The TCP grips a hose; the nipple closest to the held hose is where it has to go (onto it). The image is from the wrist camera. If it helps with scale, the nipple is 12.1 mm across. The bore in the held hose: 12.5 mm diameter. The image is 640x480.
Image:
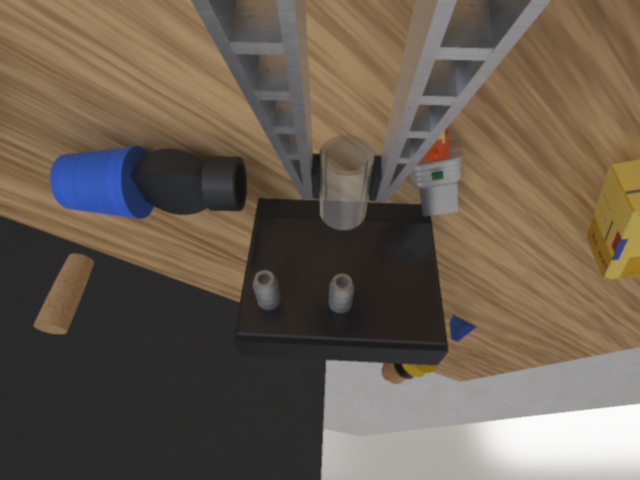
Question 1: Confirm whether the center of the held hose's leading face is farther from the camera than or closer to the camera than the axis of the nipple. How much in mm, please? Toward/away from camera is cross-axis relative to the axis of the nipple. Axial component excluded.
3.7 mm closer
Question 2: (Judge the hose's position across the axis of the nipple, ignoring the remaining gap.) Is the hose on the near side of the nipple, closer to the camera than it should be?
Yes
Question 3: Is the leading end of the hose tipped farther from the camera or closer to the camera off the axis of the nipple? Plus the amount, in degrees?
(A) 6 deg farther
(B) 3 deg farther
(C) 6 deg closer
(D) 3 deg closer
B
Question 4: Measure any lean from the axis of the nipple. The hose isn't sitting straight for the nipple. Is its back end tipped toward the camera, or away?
Toward
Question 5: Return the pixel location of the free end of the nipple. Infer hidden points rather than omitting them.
[342, 282]
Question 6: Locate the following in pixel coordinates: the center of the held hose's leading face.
[342, 211]
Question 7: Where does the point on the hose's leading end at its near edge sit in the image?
[341, 230]
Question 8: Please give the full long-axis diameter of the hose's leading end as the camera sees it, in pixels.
46
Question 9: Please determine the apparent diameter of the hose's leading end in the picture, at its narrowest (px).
37
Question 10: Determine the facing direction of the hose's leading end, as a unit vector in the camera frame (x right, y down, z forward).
[0.00, 0.52, 0.86]
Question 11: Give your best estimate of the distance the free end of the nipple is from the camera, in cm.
19.1 cm
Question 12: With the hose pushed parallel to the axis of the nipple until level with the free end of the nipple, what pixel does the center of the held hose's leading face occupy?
[337, 288]
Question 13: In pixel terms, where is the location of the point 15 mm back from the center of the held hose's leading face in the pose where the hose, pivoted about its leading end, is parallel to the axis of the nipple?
[344, 182]
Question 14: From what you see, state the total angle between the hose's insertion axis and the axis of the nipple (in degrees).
3
